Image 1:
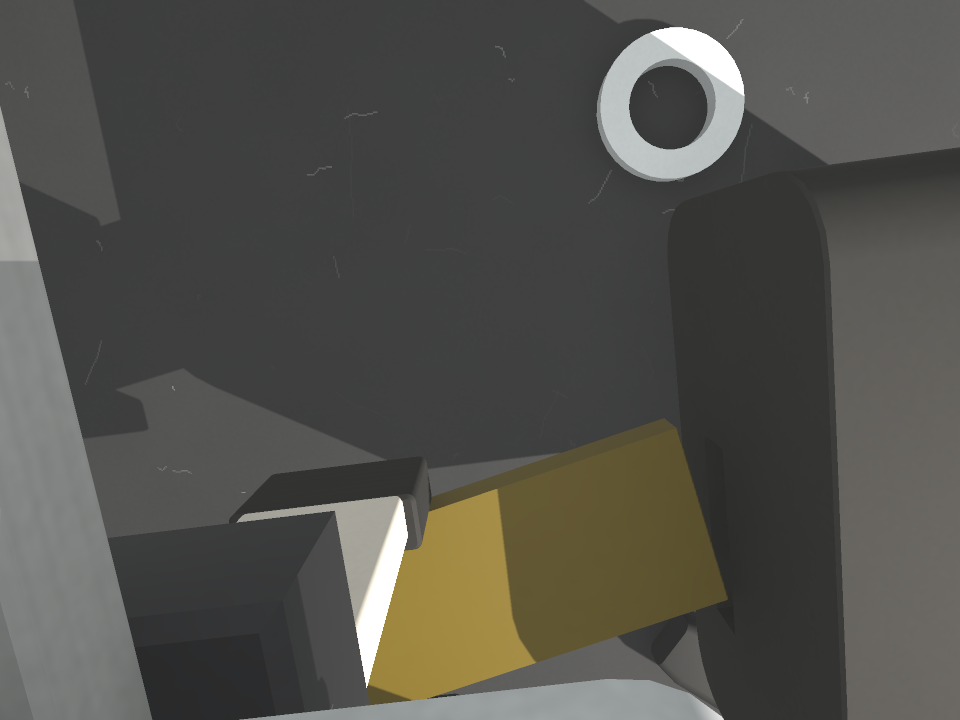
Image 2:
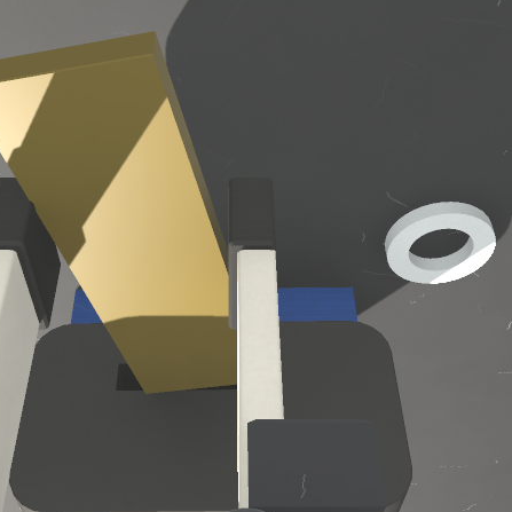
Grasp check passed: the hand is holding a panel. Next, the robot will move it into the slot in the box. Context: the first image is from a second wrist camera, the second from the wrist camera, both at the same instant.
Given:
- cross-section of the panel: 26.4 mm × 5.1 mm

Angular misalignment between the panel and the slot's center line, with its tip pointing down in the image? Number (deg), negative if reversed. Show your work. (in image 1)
Tip at [696, 508]
30 mm back along its center line: [495, 575]
If it were straight, that would be at [485, 533]
The difference has a component of 43.2 px down in the image
At about 7.38 px/mm, that's 43.2 / 7.38 = 5.9 mm
Its tail end leans asin(5.9 / 30) = 11° that way, so its tip points up in the image
Answer: -11

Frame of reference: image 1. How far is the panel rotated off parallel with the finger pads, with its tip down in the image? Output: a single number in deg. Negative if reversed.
-12

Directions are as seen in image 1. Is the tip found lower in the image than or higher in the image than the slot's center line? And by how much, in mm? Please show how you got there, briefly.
Tip at [696, 508], slot at [719, 533]
Gap along the axis ≈ 3.9 mm
Pushed straight in, it lands at [724, 504]
Its miss has a component of 28.2 px up in the image
Scale that way ≈ 7.31 px/mm
Offset = 28.2 / 7.31 = 3.9 mm
Answer: Higher, 3.9 mm

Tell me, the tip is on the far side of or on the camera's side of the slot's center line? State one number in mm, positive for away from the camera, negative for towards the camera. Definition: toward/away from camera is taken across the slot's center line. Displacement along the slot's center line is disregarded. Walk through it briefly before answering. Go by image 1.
Image 1: tip at [696, 508], slot at [719, 533]
Image 2: tip at [204, 377], slot at [180, 376]
Let g be the gap along the axis, d the offset away from image 1's camera, and s the offset downward in image 1
s ≈ -3.9 mm
In image 1 it looks 2.2 mm out along the axis: 0.96 g + 0.3 d + 0.01 s = 2.2
In image 2 it looks -0.8 mm out along the axis: 0.53 g + 0.8 d - 0.29 s = -0.8
Solving: g = 3.9 mm, d = -5.0 mm
Answer: -5.0
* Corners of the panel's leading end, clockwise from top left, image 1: [664, 417], [677, 427], [728, 599], [713, 580]
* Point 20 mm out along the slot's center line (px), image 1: [583, 549]
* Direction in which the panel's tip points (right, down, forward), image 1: [0.95, -0.33, -0.03]
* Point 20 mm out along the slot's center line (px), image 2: [175, 324]
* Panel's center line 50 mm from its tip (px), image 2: [137, 231]
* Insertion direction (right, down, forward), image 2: [0.00, 0.65, 0.76]
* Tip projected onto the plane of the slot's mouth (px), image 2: [205, 387]

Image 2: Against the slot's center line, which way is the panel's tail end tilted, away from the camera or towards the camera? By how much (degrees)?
Towards, 1 degree
